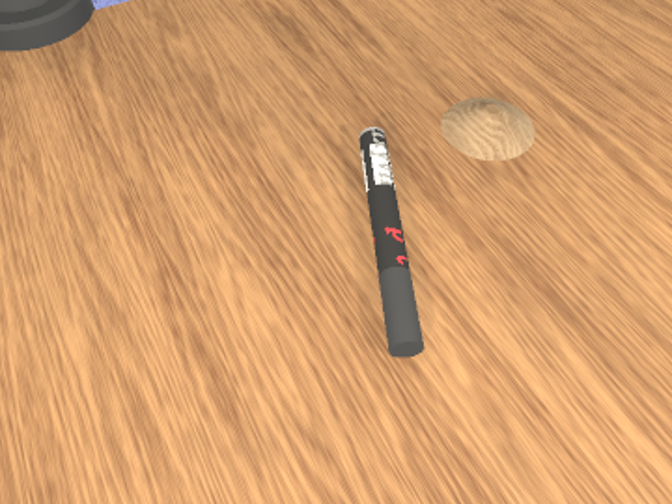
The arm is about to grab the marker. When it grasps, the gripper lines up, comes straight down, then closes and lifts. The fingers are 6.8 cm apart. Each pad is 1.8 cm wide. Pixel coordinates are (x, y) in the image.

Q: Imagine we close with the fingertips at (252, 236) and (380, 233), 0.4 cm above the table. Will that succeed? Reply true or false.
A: false
